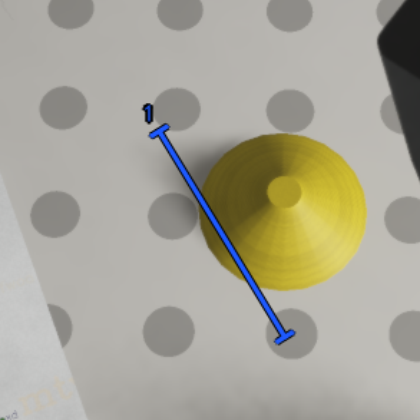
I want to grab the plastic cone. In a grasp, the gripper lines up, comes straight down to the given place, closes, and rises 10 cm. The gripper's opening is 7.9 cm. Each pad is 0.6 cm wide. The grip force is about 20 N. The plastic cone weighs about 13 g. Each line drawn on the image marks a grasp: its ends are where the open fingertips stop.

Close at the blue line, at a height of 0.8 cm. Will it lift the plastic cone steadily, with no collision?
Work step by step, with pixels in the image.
Open fingertips: [159, 131] and [284, 337]
Way in: clear.
Between the pads: nothing. They close 0.2 cm short of it.
Answer: No.
